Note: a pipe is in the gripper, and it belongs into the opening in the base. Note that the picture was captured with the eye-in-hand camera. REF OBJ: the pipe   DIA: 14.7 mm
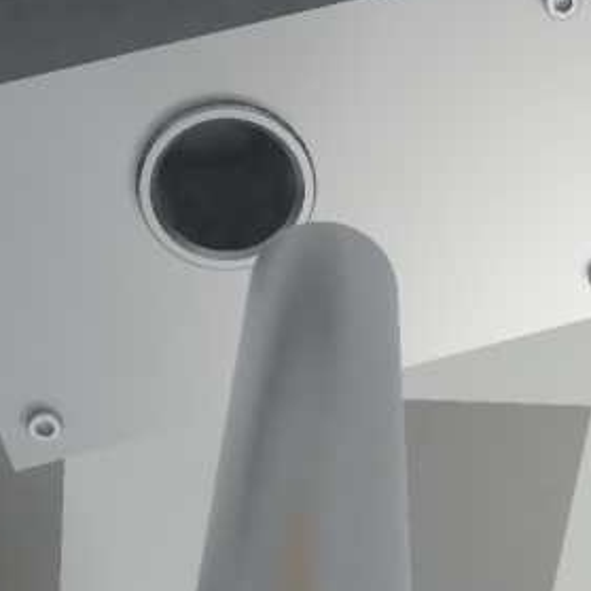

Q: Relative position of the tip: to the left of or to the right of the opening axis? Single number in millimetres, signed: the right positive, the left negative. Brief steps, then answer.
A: Tip at (324, 292), opening at (228, 191)
Gap along the axis ≈ 35.7 mm
Pushed straight in, it lands at (277, 150)
Its miss has a component of 58.9 px to the right
Scale that way ≈ 8.76 px/mm
Offset = 58.9 / 8.76 = 6.7 mm
Answer: +6.7

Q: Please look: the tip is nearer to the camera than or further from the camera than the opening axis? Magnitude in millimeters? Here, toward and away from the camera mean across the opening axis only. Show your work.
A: Tip at (324, 292), opening at (228, 191)
Gap along the axis ≈ 35.7 mm
Pushed straight in, it lands at (277, 150)
Its miss has a component of 26.7 px nearer to the camera
Scale that way ≈ 8.21 px/mm
Offset = 26.7 / 8.21 = 3.3 mm
Answer: 3.3 mm nearer

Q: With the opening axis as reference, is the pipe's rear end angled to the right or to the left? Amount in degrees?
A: 8° left

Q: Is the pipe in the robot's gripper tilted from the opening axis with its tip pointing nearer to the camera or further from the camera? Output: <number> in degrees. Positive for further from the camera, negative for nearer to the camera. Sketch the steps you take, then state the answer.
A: Tip at (324, 292)
50 mm back along its center line: (309, 517)
If it were straight, that would be at (419, 584)
The difference has a component of 86.0 px nearer to the camera
At about 10.55 px/mm, that's 86.0 / 10.55 = 8.2 mm
Its rear end leans asin(8.2 / 50) = 9° that way, so its tip points further from the camera
Answer: +9
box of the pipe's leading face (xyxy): [249, 221, 397, 361]
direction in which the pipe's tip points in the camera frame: [-0.12, -0.47, 0.87]
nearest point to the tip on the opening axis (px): (266, 338)
